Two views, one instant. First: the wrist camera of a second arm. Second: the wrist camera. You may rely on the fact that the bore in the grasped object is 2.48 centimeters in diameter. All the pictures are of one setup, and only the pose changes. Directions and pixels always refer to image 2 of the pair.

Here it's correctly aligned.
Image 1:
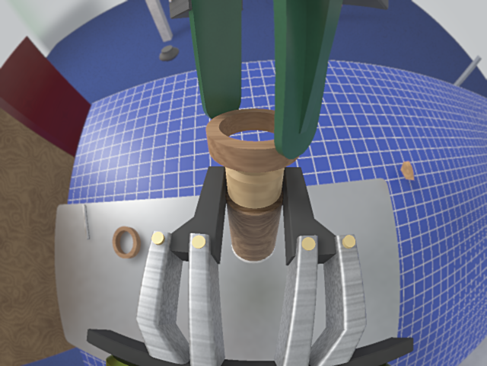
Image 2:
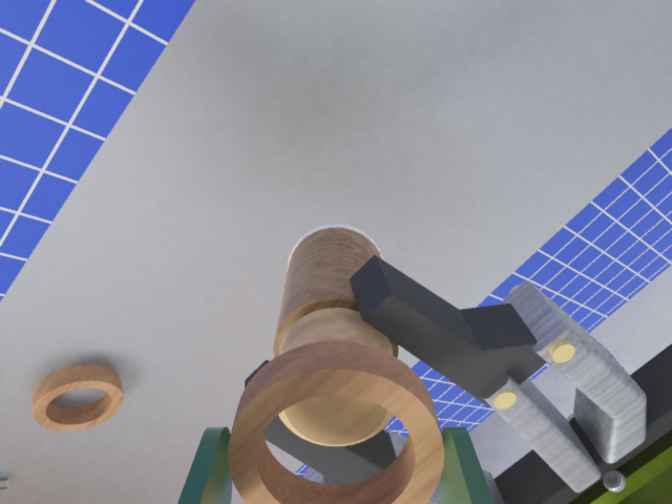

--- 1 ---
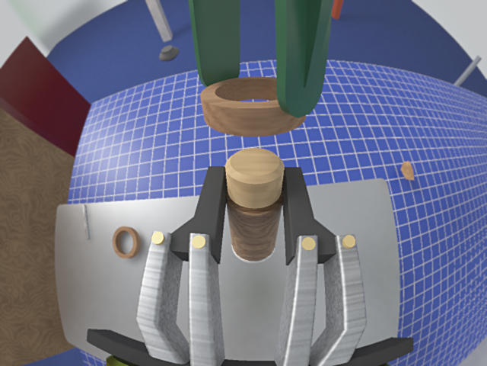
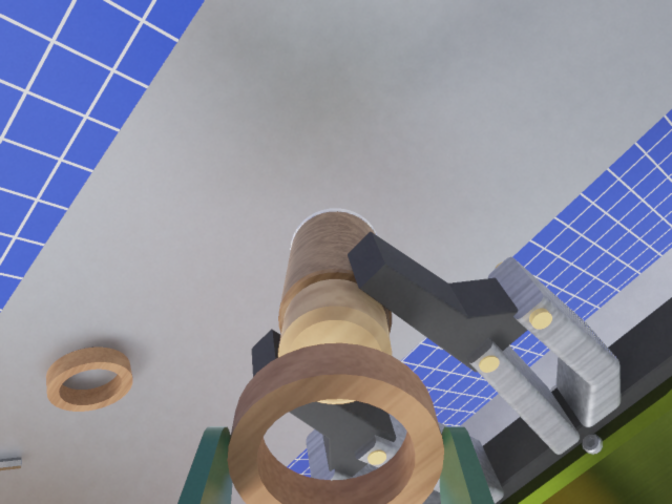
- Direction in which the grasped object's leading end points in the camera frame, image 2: [-0.03, -0.43, 0.90]
